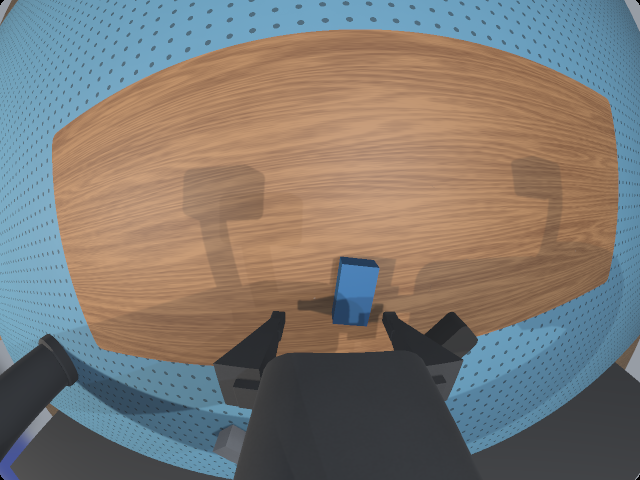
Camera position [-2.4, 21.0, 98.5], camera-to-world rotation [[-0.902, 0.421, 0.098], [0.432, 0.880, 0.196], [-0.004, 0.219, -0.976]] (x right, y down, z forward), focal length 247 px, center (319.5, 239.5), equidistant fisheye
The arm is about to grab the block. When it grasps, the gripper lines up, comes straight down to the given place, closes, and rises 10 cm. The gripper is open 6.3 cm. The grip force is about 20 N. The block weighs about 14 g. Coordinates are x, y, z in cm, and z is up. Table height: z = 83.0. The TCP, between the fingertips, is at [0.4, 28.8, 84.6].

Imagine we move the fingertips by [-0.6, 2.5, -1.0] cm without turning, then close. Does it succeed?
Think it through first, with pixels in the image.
Open fingertips: [311, 333] and [397, 331]
Their height above the table: 0.6 cm
Way in: clear.
Between the pads: nothing. They close 1.0 cm to the side of it.
Answer: No.
